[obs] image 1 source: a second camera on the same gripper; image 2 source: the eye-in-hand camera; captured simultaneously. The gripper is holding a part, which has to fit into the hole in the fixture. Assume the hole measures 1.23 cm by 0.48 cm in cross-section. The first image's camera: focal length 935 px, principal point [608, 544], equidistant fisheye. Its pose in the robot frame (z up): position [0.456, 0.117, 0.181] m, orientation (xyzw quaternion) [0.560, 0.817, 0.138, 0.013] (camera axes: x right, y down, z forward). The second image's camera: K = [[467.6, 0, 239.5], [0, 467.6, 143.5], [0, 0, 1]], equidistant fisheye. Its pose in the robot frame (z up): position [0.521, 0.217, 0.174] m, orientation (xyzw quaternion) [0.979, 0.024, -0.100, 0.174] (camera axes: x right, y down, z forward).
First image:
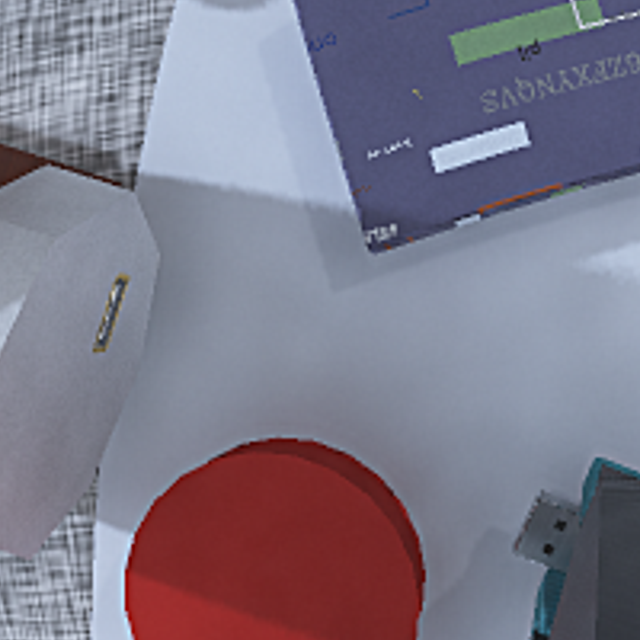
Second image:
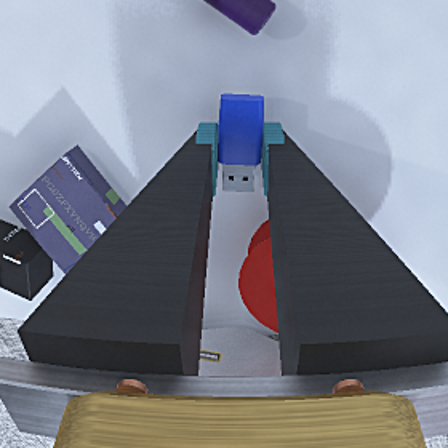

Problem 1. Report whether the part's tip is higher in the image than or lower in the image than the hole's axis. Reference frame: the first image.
lower
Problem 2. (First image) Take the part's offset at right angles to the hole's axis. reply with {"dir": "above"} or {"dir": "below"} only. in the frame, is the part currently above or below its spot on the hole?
{"dir": "below"}
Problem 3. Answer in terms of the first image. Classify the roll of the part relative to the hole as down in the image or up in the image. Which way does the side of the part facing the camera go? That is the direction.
down
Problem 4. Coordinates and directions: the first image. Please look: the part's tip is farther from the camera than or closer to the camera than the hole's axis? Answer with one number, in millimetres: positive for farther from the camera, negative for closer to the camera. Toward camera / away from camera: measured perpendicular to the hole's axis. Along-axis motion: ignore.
+13
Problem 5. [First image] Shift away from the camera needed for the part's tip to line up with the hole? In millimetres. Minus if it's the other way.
-13
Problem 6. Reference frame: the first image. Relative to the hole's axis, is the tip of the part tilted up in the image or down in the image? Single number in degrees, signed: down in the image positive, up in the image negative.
-2
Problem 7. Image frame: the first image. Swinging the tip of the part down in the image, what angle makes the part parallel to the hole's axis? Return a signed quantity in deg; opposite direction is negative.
+2
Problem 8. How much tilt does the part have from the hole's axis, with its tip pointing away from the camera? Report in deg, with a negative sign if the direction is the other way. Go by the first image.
0
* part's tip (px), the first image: [526, 521]
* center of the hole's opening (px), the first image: [111, 313]
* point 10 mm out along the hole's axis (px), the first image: [160, 331]
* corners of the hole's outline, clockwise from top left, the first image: [117, 278], [127, 279], [105, 346], [95, 348]
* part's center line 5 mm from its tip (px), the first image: [550, 531]
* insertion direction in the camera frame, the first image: [-0.92, -0.33, -0.21]
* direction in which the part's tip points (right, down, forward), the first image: [-0.90, -0.37, -0.22]
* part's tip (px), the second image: [237, 189]
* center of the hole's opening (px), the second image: [206, 355]
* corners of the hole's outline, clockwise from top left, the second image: [195, 349], [220, 354], [218, 361], [192, 356]
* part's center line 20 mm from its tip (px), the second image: [240, 141]
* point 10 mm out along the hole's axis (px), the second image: [205, 340]
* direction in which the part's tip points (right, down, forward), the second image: [-0.05, 0.93, 0.35]
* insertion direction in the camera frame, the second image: [-0.01, 0.94, 0.35]
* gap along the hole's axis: 82 mm
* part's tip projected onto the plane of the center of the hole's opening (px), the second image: [235, 342]
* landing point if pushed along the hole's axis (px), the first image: [116, 371]
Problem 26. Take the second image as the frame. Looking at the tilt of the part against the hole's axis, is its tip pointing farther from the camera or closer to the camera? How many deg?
1 deg farther
